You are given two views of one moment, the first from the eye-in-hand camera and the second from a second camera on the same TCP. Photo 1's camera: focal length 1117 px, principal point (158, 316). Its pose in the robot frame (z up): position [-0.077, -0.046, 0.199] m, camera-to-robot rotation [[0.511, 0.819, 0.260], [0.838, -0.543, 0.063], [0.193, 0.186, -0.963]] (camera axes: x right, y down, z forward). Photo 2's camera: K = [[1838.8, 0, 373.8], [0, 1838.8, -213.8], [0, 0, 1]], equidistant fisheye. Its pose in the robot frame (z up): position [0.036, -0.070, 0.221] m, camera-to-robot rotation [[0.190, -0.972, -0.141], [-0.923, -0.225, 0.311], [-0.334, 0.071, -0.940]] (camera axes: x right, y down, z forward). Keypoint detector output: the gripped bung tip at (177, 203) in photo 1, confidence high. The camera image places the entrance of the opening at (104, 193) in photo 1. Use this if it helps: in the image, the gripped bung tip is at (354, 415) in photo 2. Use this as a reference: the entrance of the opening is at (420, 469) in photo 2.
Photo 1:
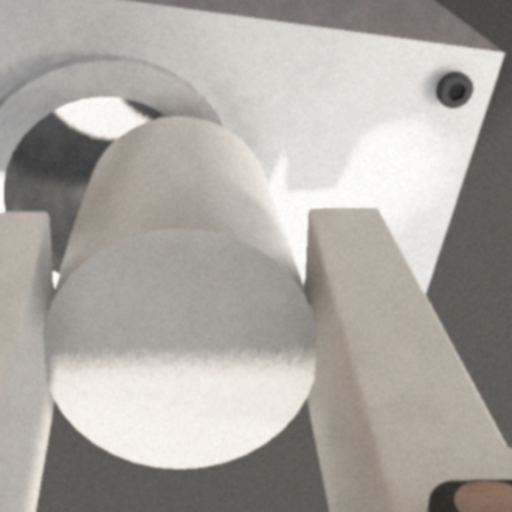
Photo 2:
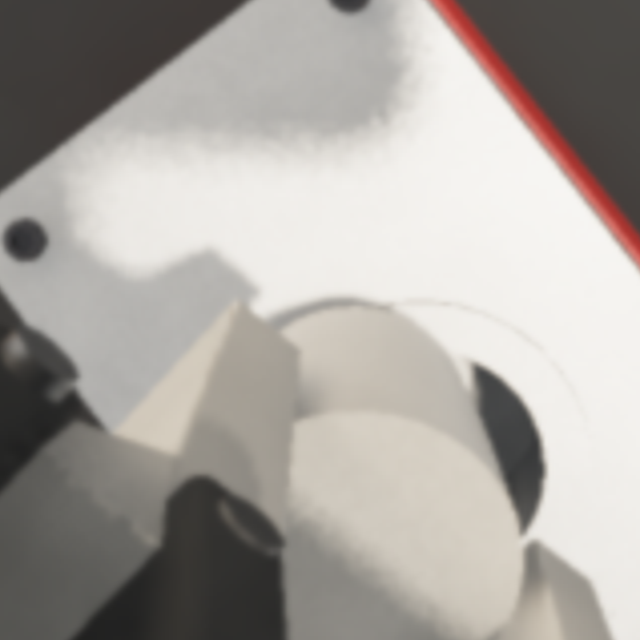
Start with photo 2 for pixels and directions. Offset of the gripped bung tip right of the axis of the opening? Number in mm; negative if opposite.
-6
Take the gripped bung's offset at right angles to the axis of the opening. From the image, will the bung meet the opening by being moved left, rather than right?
No
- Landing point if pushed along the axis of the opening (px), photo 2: (356, 408)
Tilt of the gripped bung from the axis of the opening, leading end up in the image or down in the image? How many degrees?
8° up
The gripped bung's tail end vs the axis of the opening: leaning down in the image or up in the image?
Down
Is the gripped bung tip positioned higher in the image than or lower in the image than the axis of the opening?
Higher
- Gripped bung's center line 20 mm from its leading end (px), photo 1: (178, 272)
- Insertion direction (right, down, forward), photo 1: [-0.14, -0.51, 0.85]
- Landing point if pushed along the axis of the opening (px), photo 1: (173, 192)
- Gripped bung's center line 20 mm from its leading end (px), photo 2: (355, 485)
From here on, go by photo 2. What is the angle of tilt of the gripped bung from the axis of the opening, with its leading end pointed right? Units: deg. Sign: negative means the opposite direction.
-5
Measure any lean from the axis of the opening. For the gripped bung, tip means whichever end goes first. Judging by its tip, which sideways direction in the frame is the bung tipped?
Left
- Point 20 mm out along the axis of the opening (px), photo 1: (122, 266)
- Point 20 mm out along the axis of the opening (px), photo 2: (409, 517)
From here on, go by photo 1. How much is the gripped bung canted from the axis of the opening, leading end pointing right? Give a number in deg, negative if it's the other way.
8
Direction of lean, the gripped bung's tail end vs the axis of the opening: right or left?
Left
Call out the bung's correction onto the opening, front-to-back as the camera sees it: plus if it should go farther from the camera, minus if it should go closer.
-3 mm
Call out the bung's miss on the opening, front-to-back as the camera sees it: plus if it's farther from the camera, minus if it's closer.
+3 mm
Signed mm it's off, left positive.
-9 mm
